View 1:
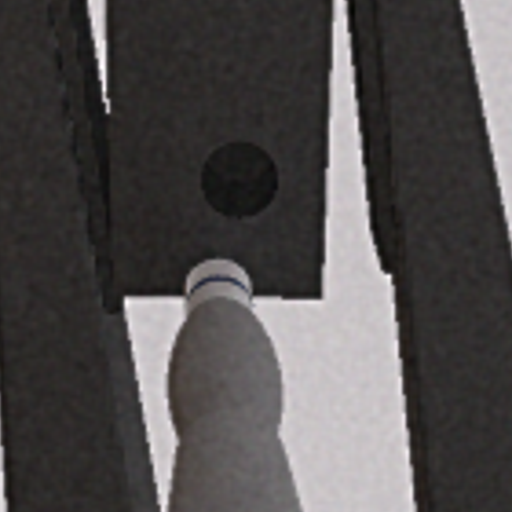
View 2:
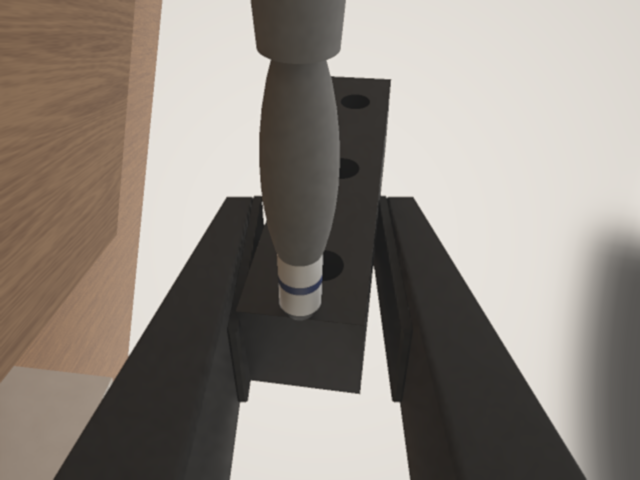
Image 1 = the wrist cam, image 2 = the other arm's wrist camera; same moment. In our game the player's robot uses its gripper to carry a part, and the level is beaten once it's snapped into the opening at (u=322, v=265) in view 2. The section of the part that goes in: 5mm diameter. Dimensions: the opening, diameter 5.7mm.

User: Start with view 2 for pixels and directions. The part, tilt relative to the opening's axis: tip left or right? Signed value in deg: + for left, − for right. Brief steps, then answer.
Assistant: Tip at (300, 309)
30 mm back along its center line: (298, 70)
If it were straight, that would be at (282, 77)
The difference has a component of 16.1 px right
At about 12.2 px/mm, that's 16.1 / 12.2 = 1.3 mm
Its rear end leans asin(1.3 / 30) = 2° that way, so its tip points left
Final answer: 2

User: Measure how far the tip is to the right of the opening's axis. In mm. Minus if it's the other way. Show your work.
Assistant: Tip at (300, 309), opening at (322, 265)
Gap along the axis ≈ 0.3 mm
Pushed straight in, it lands at (300, 310)
Its miss has a component of 24.2 px left
Scale that way ≈ 7.85 px/mm
Offset = 24.2 / 7.85 = 3.1 mm
Final answer: -3.1

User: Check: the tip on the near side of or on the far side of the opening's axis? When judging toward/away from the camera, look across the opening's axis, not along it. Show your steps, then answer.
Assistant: View 2: tip at (300, 309), opening at (322, 265)
View 1: tip at (217, 284), opening at (239, 180)
Let g be the gap along the axis, d the offset away from view 2's camera, and s the offset to the right in view 2
s ≈ -3.1 mm
In view 2 it looks -5.3 mm out along the axis: 0.68 g + 0.73 d + 0.02 s = -5.3
In view 1 it looks 7.5 mm out along the axis: 0.32 g - 0.93 d - 0.18 s = 7.5
Solving: g = 0.2 mm, d = -7.4 mm
Final answer: near side
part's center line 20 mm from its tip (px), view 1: (224, 386)
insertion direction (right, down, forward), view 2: [0.02, 0.72, 0.69]
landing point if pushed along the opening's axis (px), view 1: (217, 283)

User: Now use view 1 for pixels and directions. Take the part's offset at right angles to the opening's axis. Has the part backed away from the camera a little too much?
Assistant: Yes

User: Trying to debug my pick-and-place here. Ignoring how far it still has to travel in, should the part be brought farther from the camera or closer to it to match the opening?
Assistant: Closer

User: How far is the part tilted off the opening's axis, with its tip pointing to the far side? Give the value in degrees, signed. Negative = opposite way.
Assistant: 3

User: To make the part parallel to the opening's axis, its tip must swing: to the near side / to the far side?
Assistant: near side
